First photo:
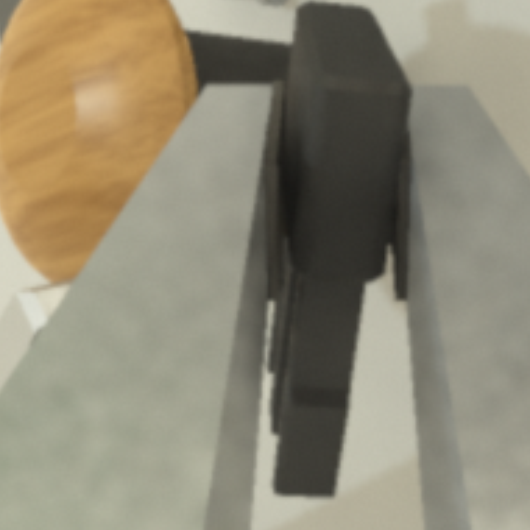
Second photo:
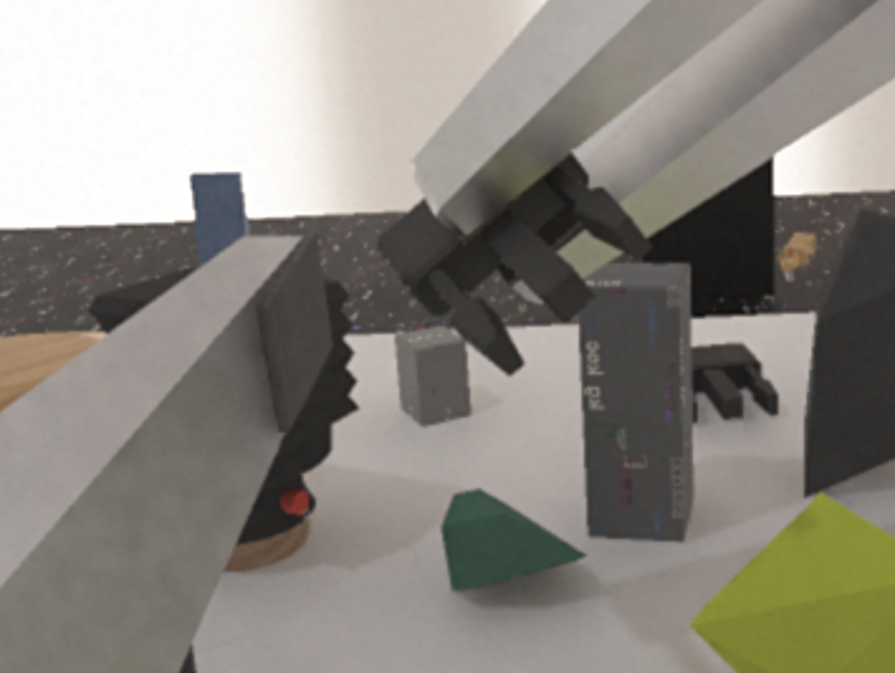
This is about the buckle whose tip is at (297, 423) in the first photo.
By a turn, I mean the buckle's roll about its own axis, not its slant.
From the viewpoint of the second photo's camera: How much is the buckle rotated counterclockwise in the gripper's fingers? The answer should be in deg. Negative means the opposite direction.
-5
